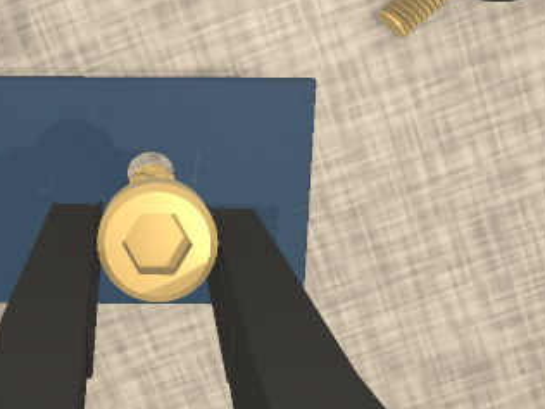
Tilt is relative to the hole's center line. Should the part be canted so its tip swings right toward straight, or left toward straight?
Left

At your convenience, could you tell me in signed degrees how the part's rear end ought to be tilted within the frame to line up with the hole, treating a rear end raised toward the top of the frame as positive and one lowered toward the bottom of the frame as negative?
-7°

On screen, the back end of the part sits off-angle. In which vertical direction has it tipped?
Up

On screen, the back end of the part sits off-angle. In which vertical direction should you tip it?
Down
